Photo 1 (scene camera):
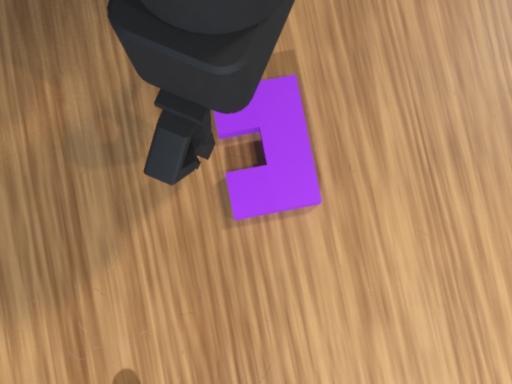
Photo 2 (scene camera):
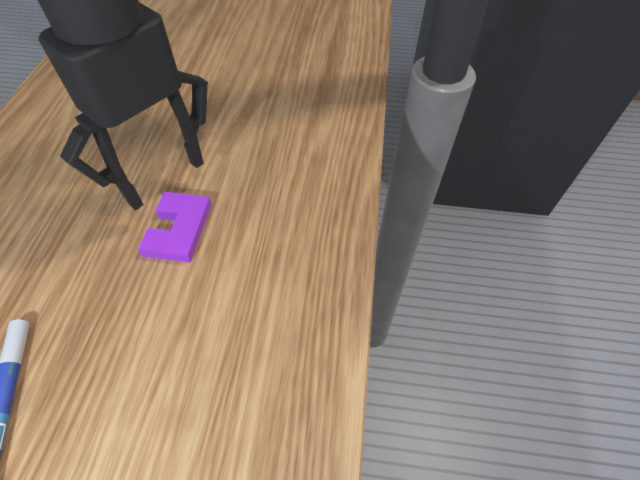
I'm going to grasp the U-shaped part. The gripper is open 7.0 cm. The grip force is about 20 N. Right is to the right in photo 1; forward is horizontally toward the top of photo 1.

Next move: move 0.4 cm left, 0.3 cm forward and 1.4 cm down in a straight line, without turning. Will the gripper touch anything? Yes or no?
No
